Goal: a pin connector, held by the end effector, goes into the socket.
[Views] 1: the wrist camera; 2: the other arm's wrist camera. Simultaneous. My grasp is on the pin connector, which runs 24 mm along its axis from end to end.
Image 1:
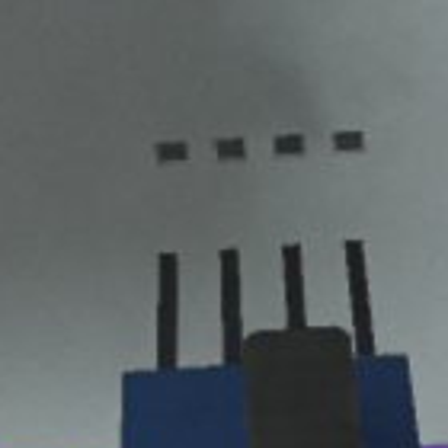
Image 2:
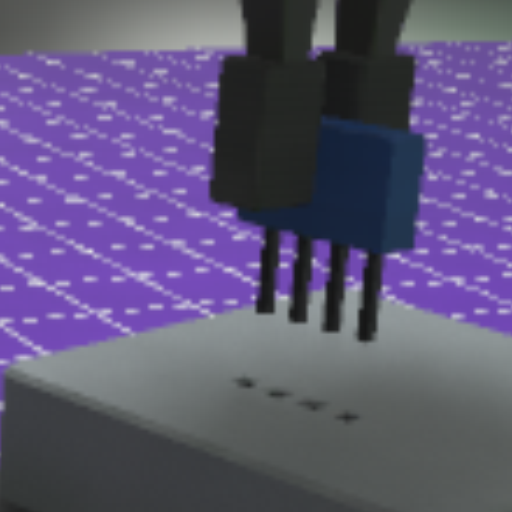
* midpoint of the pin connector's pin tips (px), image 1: [260, 252]
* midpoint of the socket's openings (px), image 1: [259, 148]
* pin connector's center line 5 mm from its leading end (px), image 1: [263, 308]
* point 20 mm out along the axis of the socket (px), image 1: [262, 365]
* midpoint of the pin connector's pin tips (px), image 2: [314, 326]
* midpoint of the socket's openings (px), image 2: [294, 398]
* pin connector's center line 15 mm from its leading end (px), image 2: [326, 202]
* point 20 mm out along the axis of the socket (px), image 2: [311, 236]
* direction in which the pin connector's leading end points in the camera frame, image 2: [-0.06, 0.96, 0.27]
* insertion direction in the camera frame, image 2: [-0.05, 0.95, 0.32]
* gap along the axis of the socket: 8.8 mm
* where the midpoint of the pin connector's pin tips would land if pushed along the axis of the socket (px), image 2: [306, 395]
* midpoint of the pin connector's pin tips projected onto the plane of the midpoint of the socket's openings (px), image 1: [259, 164]
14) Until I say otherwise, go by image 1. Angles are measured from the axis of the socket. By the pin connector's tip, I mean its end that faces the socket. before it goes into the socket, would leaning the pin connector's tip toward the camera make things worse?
yes
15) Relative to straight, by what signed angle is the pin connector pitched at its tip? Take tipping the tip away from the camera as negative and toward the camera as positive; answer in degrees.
+2.0°
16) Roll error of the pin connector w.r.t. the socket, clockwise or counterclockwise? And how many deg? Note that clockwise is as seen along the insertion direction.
0.9° clockwise
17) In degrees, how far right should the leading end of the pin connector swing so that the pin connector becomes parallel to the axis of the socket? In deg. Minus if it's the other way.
+2.0
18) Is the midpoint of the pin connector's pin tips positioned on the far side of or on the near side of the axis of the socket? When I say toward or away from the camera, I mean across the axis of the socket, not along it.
far side
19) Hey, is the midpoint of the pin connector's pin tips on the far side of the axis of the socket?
yes
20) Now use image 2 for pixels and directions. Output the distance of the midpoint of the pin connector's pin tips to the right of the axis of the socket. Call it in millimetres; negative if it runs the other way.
+1.4
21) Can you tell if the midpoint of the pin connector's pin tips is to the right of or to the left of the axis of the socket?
right
